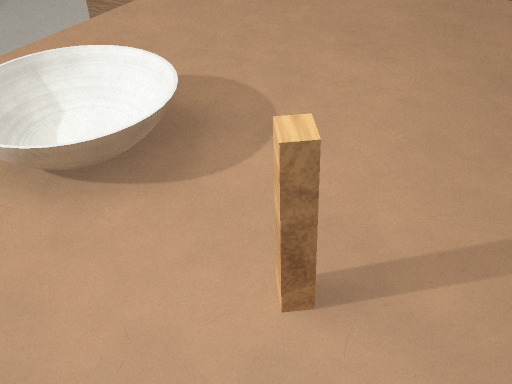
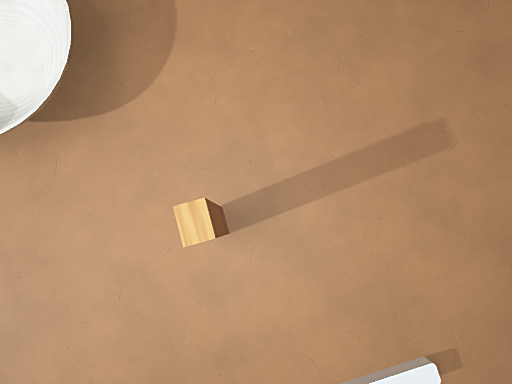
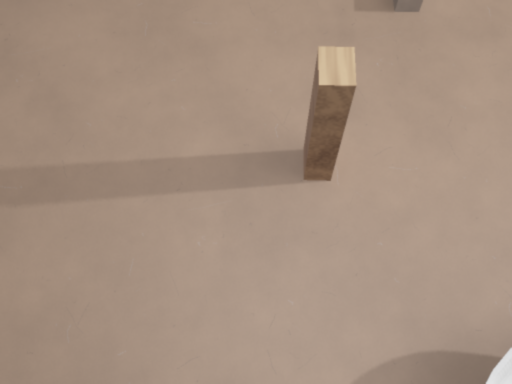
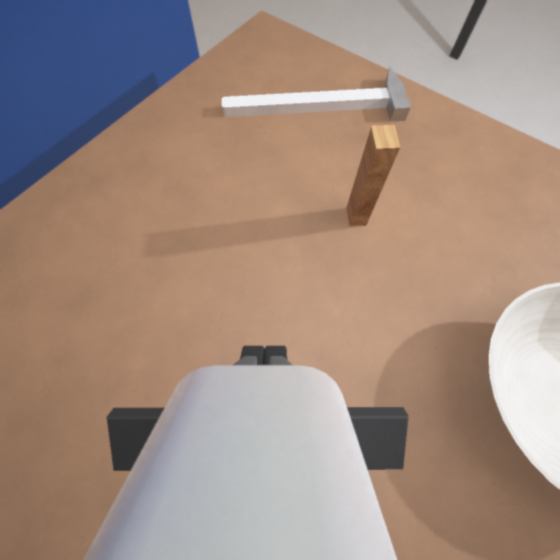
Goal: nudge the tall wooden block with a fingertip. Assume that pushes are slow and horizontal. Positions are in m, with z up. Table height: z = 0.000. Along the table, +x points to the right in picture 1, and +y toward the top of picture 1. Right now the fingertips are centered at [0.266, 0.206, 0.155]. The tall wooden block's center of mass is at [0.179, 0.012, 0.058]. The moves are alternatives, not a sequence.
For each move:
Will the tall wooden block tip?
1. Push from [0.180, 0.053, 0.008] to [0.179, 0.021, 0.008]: No.
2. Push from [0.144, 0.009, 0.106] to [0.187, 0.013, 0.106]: Yes.
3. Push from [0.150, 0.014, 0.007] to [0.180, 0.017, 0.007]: No.
